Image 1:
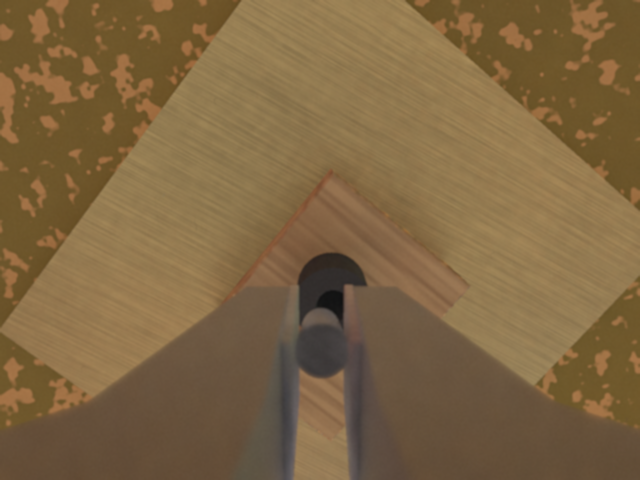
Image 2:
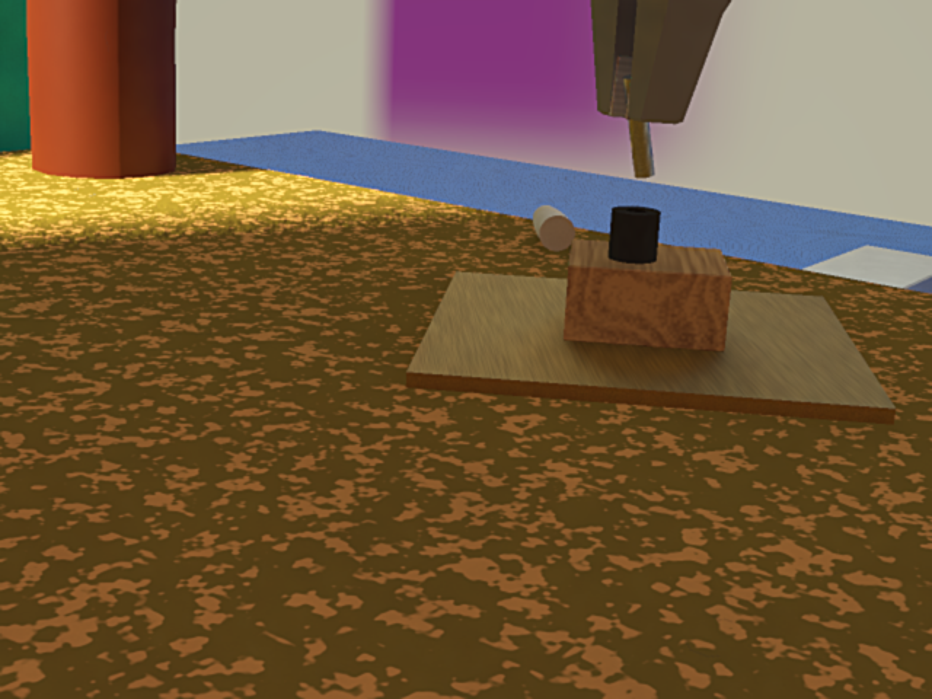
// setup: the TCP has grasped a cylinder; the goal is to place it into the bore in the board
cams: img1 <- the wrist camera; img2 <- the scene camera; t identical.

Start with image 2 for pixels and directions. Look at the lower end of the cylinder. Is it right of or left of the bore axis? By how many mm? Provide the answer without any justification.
Right, 2 mm
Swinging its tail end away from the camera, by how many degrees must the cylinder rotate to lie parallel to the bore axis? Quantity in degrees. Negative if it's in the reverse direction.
9
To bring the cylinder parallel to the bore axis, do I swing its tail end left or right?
Right
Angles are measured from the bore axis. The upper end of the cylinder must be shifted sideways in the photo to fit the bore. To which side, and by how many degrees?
Right, 11°
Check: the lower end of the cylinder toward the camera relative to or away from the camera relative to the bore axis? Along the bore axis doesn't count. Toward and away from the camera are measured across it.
Toward
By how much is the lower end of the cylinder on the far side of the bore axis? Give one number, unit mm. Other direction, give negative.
-2
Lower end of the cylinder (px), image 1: [320, 326]
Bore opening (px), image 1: [333, 306]
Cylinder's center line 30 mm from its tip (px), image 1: [321, 349]
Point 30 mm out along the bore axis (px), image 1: [338, 369]
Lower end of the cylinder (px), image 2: [644, 175]
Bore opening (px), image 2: [636, 210]
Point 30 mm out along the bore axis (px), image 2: [644, 115]
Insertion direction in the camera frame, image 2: [-0.05, 0.96, 0.28]
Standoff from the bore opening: 12 mm
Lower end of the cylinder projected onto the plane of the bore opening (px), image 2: [641, 211]
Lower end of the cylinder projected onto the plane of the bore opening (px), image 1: [320, 306]
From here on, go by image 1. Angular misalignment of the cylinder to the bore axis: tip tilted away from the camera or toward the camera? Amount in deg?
Away, 14 degrees
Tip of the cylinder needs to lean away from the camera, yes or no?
No
